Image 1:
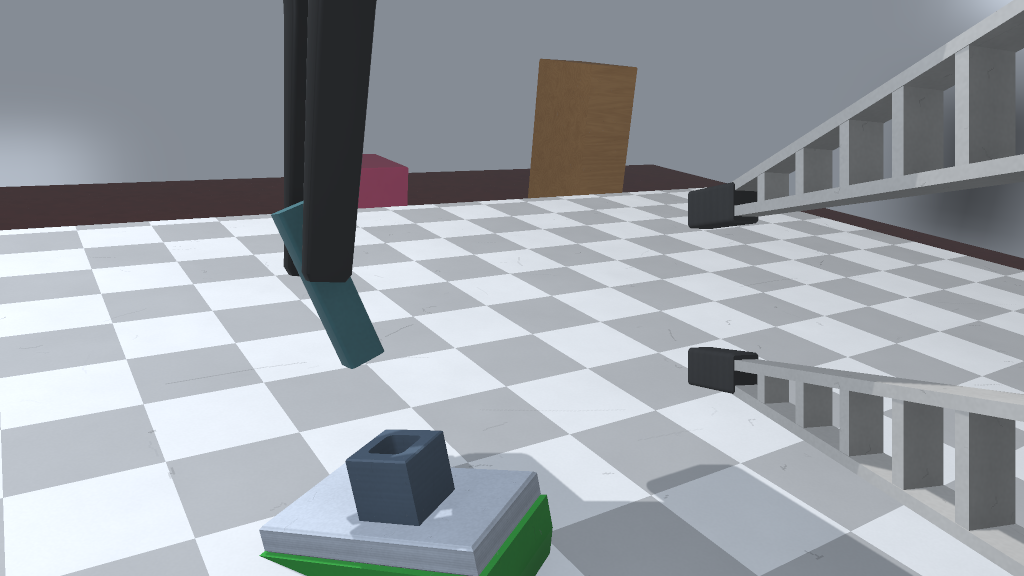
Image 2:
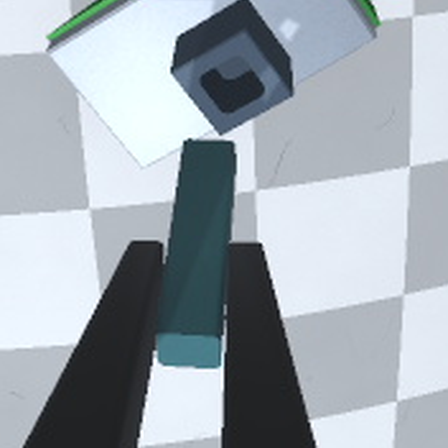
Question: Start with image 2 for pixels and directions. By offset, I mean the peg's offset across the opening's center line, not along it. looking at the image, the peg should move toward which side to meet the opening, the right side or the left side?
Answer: the right side
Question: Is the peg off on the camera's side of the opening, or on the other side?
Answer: the other side
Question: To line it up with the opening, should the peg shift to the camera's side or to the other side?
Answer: the camera's side
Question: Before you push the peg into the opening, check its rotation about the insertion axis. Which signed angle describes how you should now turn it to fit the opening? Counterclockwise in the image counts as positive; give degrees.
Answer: +33.5°
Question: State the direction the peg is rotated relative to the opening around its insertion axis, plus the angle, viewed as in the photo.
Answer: clockwise, 33.5°
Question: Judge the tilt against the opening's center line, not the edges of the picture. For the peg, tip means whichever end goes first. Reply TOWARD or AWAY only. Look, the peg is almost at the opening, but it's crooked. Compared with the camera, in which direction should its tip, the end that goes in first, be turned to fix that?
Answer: AWAY
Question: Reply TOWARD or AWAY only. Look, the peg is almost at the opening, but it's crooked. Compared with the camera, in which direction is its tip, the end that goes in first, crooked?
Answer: TOWARD
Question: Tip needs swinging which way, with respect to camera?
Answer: Away from the camera.
